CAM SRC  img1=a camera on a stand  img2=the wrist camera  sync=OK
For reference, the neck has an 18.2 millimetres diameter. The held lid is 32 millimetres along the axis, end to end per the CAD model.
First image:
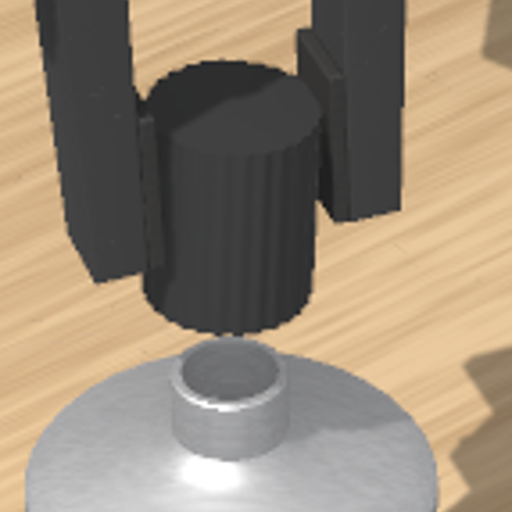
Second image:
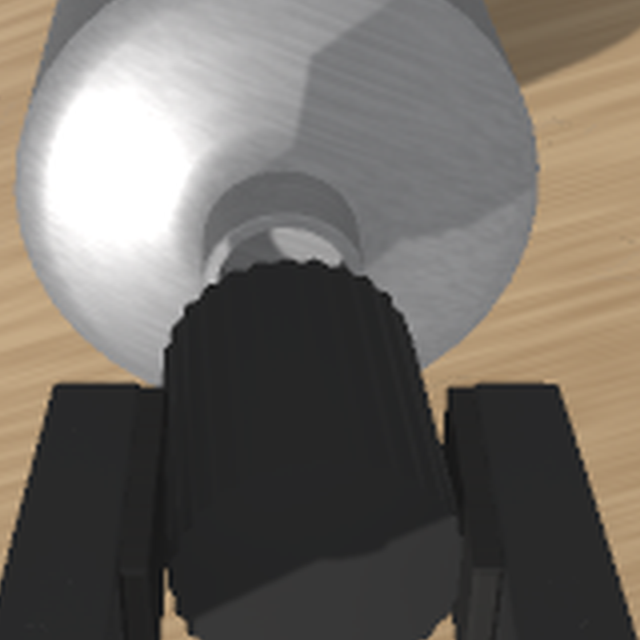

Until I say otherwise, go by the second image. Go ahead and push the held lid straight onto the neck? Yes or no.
No. Swing the held lid's rear end 3° left, pivoting on its leading end. Then push it straight on.
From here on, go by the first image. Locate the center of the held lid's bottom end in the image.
(227, 285)
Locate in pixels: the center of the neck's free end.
(229, 371)
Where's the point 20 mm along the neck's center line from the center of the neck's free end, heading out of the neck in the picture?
(227, 265)
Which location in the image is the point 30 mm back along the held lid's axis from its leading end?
(232, 118)
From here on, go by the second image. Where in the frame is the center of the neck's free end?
(284, 286)
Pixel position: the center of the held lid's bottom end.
(288, 366)
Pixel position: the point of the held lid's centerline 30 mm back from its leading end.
(317, 563)
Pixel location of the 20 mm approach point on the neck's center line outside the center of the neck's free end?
(290, 391)
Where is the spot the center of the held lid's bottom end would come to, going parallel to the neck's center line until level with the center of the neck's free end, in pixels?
(283, 284)
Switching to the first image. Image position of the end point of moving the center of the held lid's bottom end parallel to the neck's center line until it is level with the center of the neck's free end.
(228, 370)
